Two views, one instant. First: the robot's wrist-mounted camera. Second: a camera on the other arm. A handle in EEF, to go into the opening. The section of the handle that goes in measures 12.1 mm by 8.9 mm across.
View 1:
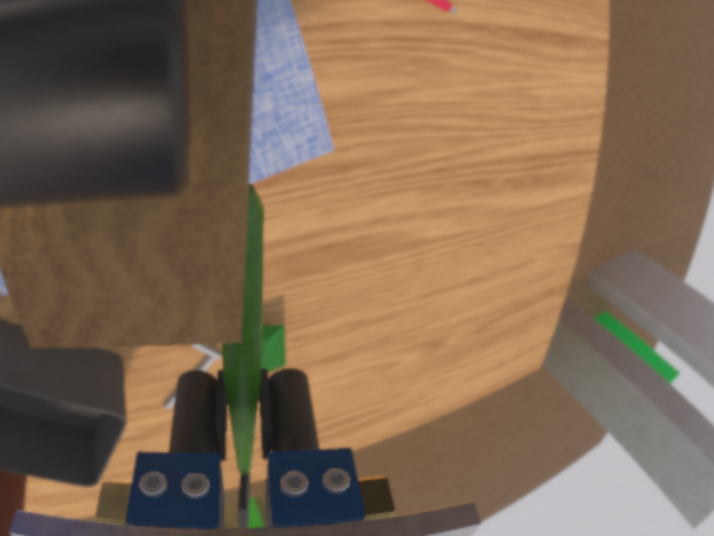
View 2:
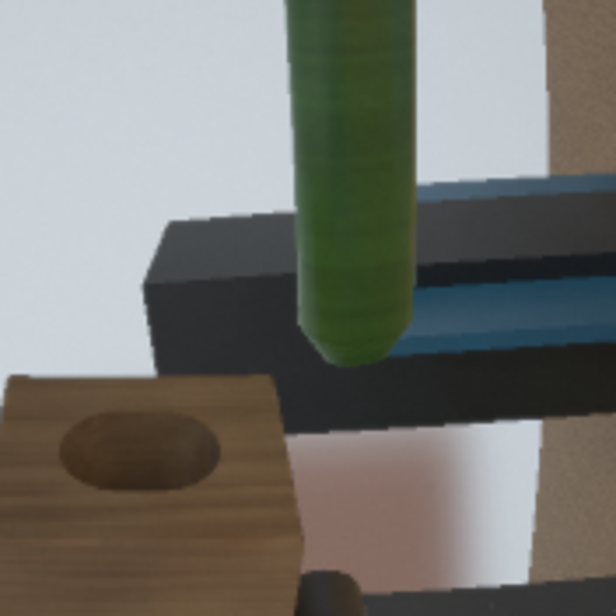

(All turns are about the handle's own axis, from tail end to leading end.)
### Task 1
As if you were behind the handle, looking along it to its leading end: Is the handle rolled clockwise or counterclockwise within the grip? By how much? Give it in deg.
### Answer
4 degrees counterclockwise
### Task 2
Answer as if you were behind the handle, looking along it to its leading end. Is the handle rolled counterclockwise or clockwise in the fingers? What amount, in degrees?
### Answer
4 degrees counterclockwise
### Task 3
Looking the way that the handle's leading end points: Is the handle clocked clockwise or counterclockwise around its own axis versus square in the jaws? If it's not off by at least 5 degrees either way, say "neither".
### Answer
neither
